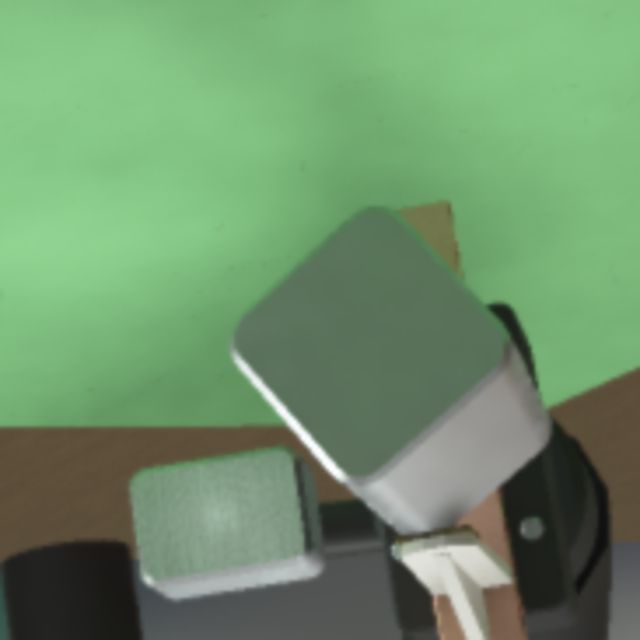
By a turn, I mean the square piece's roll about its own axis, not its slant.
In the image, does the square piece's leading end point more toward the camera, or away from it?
toward
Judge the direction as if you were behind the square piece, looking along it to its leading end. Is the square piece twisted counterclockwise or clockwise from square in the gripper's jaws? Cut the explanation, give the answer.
clockwise
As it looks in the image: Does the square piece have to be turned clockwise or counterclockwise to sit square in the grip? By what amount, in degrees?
clockwise, 31°
